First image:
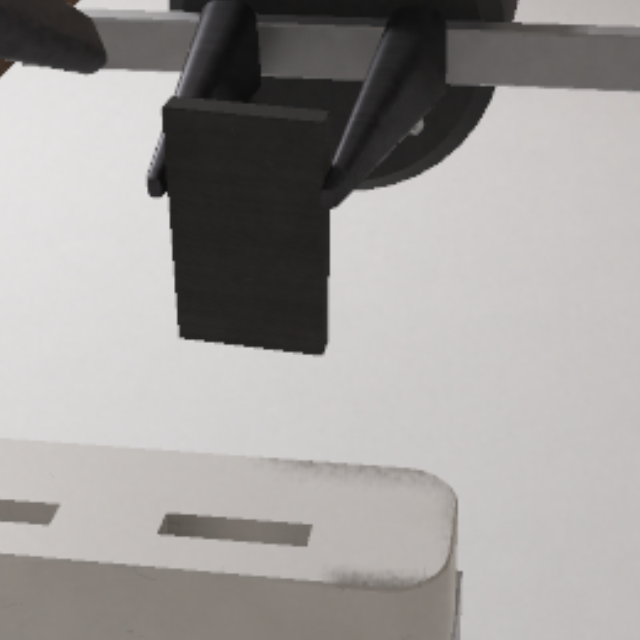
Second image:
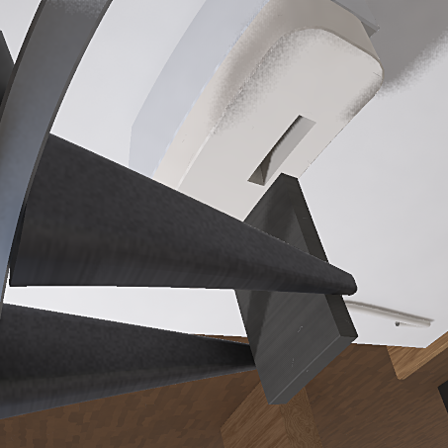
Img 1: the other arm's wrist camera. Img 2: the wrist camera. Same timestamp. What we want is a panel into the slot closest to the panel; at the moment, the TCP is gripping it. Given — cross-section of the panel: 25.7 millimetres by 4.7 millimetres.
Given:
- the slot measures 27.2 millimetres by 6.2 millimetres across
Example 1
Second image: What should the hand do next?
Tilt the panel's back end 4° left, pivoting on its leading end. Roll it 2° counterclockwise, as seen from its back end. Shift the panel 8.8 mm right and 10.9 mm away from the camera. Then guide it straight in.

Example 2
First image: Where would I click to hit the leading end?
(253, 340)

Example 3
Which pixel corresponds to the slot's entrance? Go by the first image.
(235, 529)

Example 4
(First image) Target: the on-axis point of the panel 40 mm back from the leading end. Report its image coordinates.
(246, 127)

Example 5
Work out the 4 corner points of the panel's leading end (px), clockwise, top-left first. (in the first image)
(186, 324), (328, 342), (323, 357), (178, 339)

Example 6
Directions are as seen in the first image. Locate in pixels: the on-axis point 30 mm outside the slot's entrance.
(221, 389)

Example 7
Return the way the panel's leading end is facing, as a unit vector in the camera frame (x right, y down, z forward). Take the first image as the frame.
[-0.01, 0.81, 0.58]

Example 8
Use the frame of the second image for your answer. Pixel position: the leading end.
(258, 213)

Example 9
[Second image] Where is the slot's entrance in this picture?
(280, 152)

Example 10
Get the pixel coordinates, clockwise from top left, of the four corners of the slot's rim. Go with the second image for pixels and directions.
(299, 114), (316, 122), (264, 186), (247, 181)

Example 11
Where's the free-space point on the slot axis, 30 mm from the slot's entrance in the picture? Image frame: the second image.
(298, 228)

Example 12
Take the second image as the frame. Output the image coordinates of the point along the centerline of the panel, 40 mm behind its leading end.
(305, 359)

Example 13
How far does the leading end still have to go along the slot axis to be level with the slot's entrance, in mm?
31.3 mm

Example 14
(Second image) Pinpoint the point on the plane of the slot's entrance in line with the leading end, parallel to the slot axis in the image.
(244, 131)

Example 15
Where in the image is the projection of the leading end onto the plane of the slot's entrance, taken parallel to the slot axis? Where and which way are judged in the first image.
(264, 483)
